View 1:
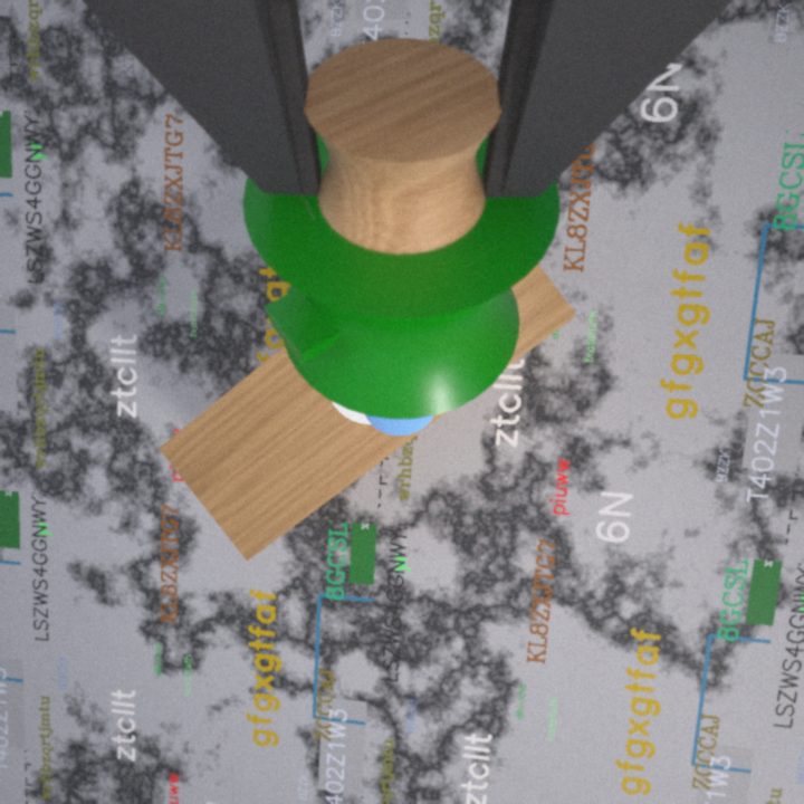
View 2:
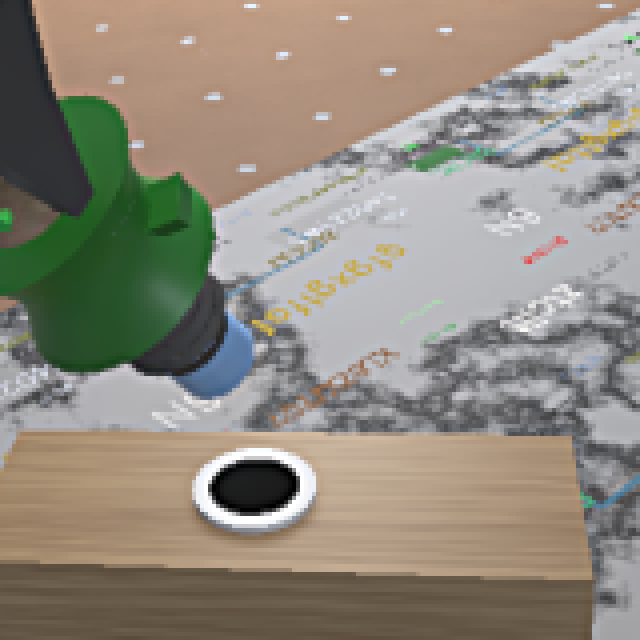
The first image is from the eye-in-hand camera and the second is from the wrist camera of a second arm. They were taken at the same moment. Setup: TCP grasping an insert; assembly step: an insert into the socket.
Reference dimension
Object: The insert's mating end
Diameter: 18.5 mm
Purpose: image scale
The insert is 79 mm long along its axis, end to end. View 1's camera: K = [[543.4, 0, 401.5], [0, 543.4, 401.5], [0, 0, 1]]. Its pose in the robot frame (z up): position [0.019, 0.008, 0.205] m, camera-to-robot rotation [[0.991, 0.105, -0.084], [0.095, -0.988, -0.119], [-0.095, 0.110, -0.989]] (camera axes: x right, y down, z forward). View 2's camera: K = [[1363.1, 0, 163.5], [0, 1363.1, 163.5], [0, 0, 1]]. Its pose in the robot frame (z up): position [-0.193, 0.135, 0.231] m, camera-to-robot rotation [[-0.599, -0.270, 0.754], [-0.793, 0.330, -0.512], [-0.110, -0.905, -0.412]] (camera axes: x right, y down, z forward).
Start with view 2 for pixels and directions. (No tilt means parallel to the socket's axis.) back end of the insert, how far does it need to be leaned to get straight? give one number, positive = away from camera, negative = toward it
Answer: +21°
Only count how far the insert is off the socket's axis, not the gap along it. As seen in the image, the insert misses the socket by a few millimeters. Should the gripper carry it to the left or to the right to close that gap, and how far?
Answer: To the right, 5 mm
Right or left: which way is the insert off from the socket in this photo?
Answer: It's off to the left.
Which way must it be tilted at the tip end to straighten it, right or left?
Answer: left
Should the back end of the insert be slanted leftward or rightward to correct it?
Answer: It should be slanted rightward.
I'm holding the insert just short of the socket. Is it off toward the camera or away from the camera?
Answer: It's off away from the camera.
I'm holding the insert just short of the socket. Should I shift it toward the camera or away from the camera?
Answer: I should shift it toward the camera.
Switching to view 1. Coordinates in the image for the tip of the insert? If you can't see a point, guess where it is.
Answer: [399, 403]
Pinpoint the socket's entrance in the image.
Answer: [369, 380]
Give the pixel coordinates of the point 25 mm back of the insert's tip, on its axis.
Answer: [400, 347]
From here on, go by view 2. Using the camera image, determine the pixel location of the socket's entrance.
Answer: [254, 485]
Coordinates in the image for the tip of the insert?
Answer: [219, 362]
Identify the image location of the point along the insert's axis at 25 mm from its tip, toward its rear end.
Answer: [152, 303]
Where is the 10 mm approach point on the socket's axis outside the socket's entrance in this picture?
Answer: [250, 447]
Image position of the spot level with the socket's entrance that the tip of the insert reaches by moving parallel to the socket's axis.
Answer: [229, 456]
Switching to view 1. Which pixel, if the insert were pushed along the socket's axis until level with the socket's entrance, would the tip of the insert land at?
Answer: [407, 393]
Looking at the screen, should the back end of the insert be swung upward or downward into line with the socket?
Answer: downward
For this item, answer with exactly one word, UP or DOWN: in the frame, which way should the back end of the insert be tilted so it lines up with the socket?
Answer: DOWN
